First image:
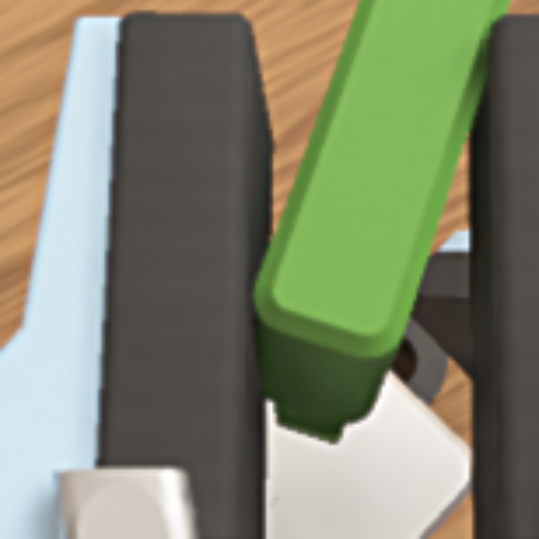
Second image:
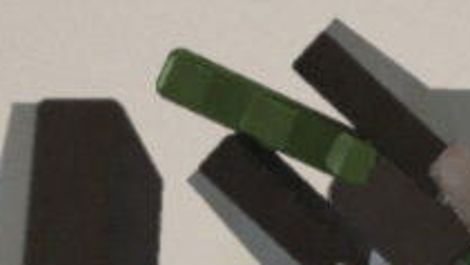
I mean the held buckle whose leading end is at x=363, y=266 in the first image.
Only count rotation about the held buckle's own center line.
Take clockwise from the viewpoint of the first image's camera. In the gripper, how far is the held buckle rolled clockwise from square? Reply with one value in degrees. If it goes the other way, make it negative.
18
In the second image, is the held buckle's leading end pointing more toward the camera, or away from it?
Toward
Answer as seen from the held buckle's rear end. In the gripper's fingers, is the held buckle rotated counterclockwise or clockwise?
Clockwise
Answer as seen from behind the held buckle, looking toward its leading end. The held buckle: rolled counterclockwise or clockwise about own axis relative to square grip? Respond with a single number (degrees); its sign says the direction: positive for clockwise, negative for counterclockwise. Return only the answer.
18
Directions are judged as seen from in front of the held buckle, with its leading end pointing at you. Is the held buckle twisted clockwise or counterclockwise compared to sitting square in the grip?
Counterclockwise
